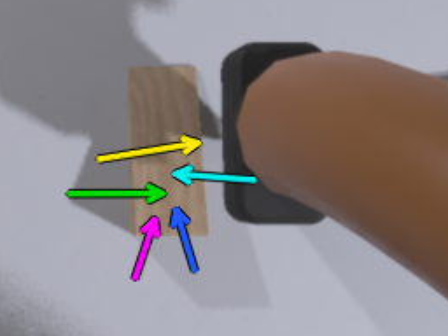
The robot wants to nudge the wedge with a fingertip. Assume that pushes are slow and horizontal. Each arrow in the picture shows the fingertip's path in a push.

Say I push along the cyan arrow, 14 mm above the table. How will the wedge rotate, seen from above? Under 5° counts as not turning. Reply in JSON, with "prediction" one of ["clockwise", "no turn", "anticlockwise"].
{"prediction": "no turn"}
